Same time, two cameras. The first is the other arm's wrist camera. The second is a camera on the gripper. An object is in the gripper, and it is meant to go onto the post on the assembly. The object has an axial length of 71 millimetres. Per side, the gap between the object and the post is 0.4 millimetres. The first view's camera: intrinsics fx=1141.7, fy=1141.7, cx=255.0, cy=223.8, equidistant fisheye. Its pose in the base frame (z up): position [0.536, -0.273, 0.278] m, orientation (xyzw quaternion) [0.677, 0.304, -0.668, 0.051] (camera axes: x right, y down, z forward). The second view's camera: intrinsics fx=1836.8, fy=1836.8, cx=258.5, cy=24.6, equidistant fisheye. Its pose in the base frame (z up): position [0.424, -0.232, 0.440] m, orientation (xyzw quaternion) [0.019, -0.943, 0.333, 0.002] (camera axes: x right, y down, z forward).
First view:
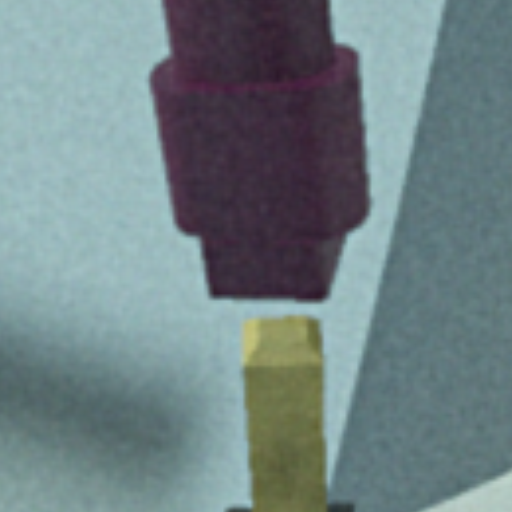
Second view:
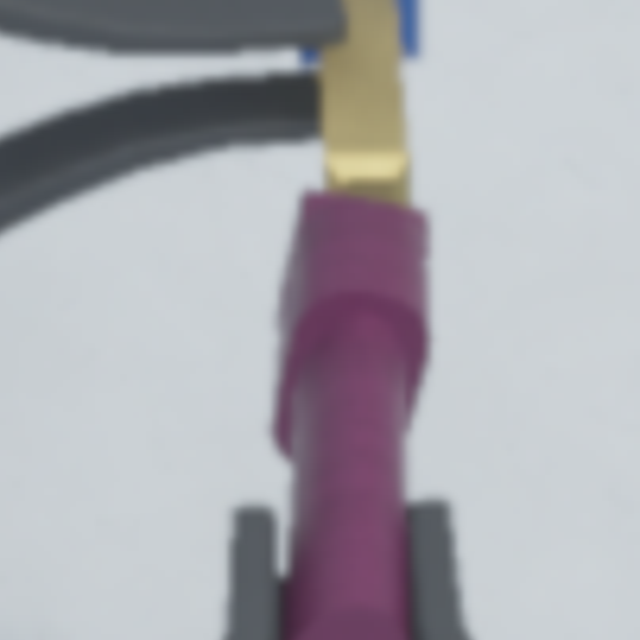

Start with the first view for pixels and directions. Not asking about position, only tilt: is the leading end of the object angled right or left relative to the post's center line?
Right
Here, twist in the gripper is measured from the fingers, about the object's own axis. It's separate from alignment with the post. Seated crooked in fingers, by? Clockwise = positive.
+13.3°
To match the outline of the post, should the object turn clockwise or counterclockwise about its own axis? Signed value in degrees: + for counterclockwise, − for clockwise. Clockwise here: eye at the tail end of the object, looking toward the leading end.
13.3
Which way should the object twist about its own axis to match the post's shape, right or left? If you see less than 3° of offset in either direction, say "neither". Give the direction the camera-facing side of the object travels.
Right
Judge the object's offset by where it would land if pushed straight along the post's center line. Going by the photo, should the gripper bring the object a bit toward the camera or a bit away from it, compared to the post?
A bit away from the camera, 2 mm.
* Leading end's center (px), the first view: [279, 268]
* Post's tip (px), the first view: [282, 329]
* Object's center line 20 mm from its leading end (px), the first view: [260, 124]
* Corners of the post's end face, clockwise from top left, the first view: [256, 317], [306, 315], [308, 343], [257, 345]
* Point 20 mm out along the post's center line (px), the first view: [276, 193]
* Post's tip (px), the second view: [367, 201]
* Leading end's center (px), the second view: [353, 251]
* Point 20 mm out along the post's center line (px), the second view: [372, 300]
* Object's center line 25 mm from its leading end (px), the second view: [350, 376]
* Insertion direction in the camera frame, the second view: [0.02, -0.47, 0.88]
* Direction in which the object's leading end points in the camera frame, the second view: [0.06, -0.41, 0.91]
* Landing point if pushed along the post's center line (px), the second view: [351, 201]
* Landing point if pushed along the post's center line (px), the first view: [282, 338]
